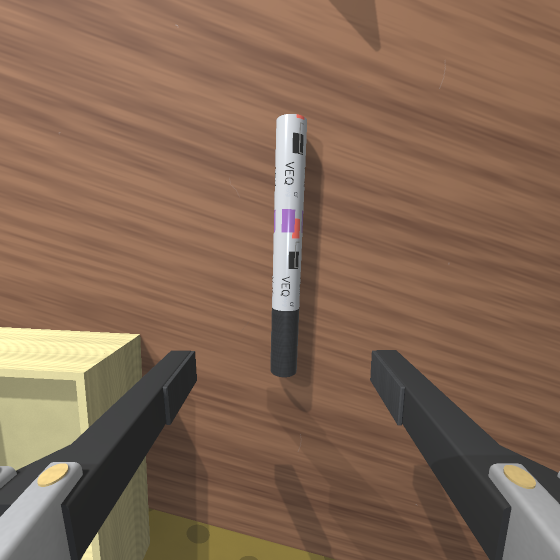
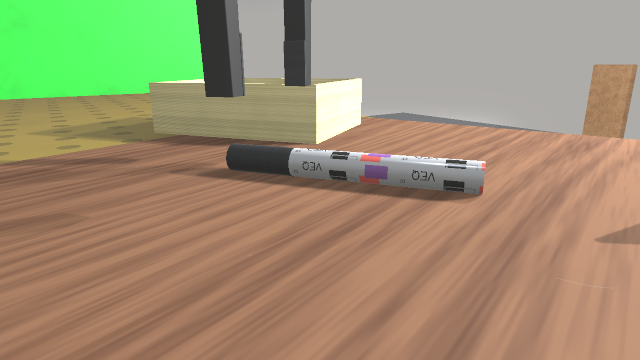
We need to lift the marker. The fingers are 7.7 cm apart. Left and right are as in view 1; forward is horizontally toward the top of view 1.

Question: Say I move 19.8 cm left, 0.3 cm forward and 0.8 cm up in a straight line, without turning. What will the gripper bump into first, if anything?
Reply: Nothing
